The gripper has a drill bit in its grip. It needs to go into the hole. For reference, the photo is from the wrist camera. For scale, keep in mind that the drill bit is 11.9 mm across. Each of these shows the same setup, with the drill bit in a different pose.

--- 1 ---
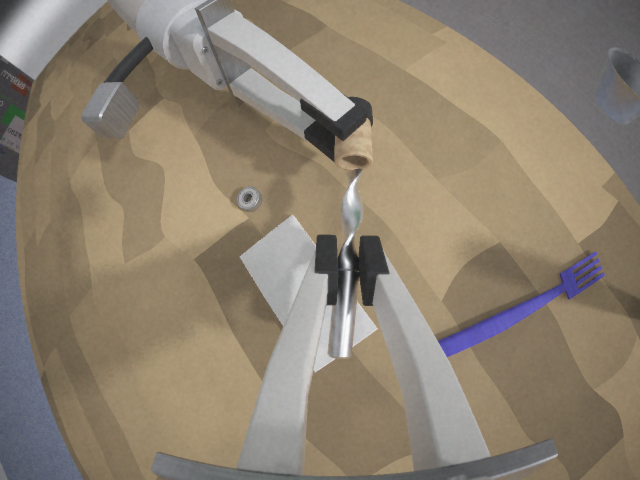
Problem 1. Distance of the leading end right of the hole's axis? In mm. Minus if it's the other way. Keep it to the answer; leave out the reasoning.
+0.5

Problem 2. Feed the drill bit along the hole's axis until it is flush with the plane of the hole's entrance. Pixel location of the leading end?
(354, 166)

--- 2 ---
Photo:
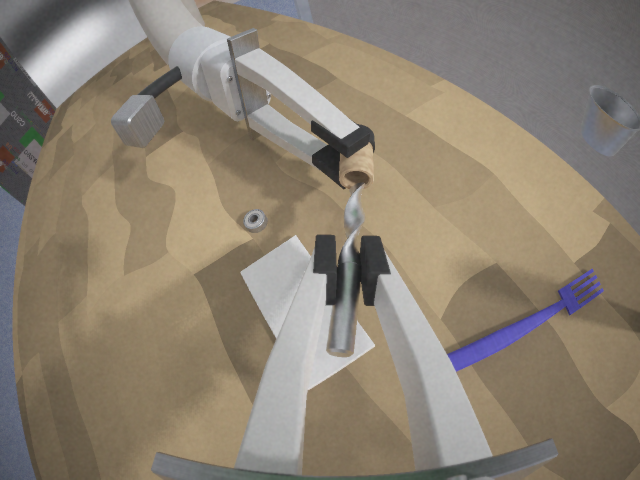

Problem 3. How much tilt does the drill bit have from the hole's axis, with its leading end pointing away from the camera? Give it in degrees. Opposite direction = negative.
+7

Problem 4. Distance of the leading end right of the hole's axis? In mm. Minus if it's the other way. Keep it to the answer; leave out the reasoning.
+0.6

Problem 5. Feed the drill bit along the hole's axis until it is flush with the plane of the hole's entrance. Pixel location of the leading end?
(357, 184)

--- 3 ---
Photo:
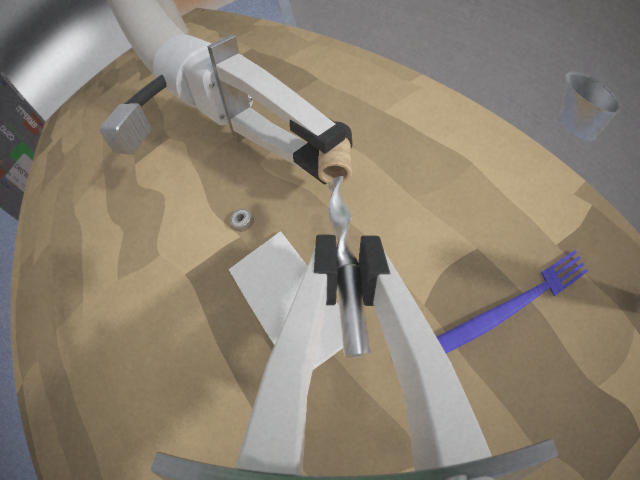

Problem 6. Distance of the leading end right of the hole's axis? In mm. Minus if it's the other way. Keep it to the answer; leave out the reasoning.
+0.4

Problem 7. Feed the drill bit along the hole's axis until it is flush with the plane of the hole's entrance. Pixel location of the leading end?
(335, 169)

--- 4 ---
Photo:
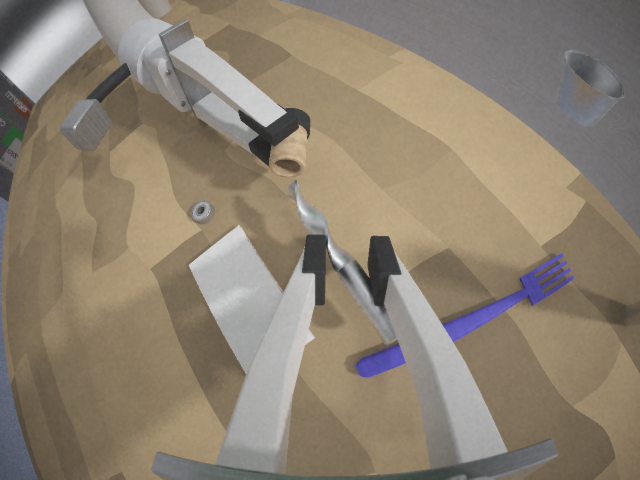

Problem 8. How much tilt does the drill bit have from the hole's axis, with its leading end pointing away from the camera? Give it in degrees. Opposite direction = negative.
+6

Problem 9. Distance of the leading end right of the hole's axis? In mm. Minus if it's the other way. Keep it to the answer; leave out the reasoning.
+3.5

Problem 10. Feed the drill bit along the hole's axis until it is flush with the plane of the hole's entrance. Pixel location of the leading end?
(292, 173)

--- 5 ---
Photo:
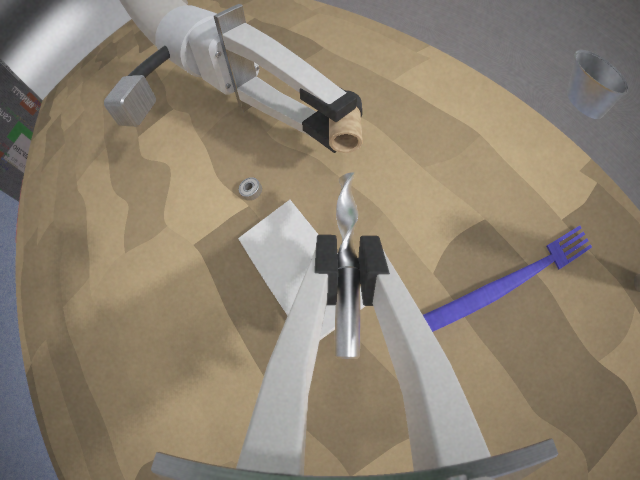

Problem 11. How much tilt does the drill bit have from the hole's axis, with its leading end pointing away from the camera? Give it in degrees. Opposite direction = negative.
0

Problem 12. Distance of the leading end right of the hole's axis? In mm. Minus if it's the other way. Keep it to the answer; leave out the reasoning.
0.0

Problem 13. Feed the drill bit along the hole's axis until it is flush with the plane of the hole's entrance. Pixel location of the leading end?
(345, 143)

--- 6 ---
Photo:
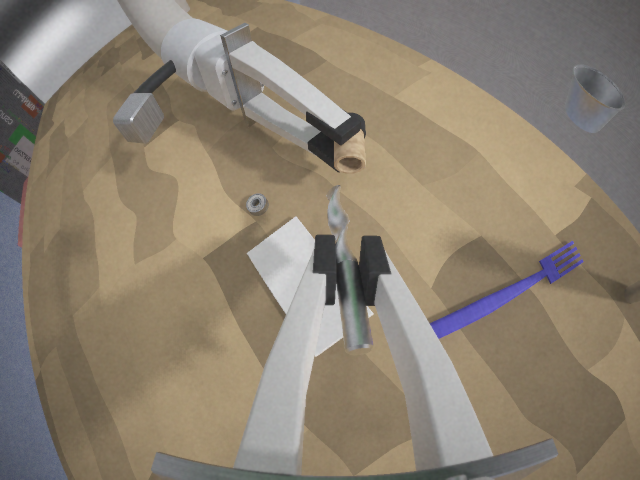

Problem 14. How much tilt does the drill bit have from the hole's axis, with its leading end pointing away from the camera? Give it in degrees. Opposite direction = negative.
+17

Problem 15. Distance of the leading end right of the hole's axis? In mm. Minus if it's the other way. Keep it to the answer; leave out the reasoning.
-10.3

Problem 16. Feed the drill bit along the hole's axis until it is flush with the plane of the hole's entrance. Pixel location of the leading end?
(333, 163)

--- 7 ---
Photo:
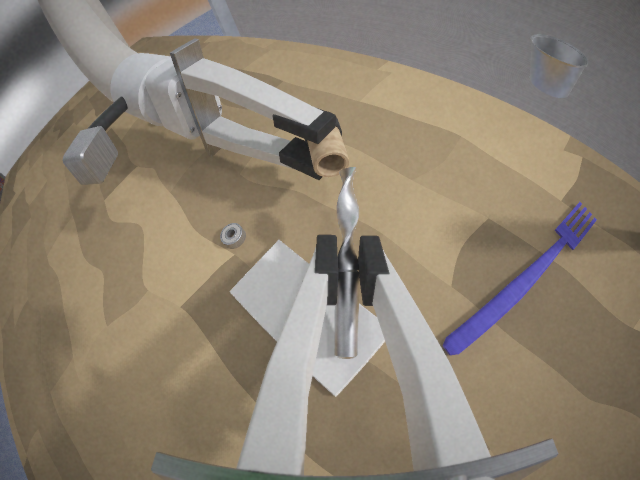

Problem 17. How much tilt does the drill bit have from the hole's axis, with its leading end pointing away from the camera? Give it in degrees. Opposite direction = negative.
-17

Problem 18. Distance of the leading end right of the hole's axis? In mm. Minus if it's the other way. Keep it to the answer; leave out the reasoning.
+7.6

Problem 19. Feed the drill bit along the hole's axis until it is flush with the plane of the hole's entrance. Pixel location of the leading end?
(344, 160)
